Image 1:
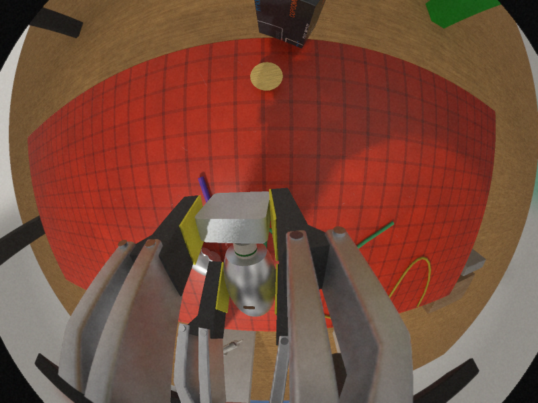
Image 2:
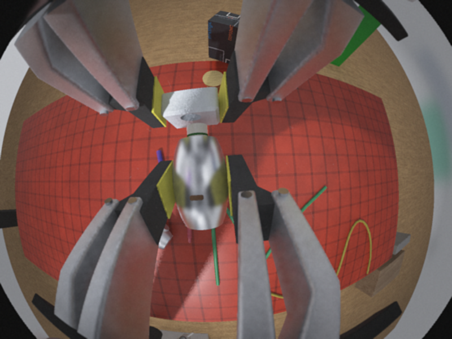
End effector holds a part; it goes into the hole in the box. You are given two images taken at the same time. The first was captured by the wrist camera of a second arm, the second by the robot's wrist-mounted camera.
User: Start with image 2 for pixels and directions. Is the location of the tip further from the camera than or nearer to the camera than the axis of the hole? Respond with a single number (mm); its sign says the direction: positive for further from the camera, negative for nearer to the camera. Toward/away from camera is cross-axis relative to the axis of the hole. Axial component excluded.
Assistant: 2.3

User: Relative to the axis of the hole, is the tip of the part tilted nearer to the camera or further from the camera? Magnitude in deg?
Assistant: 0 degrees

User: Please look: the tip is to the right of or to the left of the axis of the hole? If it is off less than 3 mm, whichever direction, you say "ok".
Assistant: right
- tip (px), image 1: [244, 238]
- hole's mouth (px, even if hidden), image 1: [236, 234]
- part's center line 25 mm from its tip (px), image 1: [249, 268]
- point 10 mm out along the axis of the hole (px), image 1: [238, 247]
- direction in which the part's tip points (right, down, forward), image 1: [-0.05, -0.91, -0.42]
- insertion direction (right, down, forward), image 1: [-0.05, -0.91, -0.42]
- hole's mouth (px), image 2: [191, 117]
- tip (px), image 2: [197, 125]
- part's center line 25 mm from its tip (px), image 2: [198, 162]
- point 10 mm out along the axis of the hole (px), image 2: [191, 131]
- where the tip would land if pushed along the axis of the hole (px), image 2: [196, 118]
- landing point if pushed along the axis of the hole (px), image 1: [242, 231]

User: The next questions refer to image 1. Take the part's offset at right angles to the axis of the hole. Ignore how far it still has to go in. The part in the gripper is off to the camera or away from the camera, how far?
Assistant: Away from the camera, 1.8 mm.

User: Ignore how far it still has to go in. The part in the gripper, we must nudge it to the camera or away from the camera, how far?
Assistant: To the camera, 1.8 mm.
